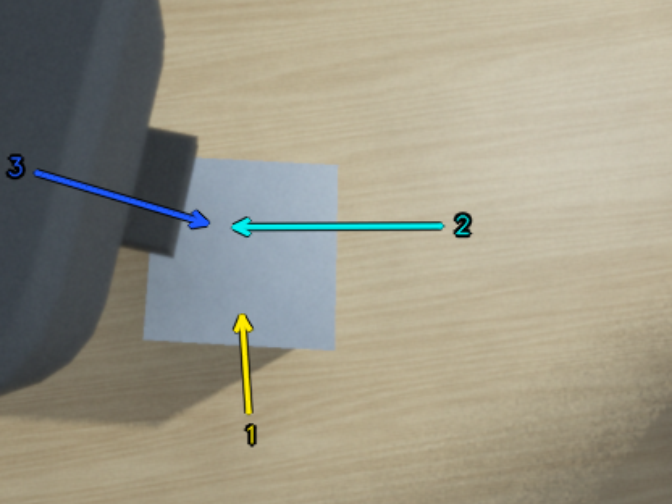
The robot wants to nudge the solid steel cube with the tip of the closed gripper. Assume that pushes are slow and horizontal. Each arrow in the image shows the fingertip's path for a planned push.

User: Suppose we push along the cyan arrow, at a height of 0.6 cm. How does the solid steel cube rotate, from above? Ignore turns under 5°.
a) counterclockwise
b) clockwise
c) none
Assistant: a
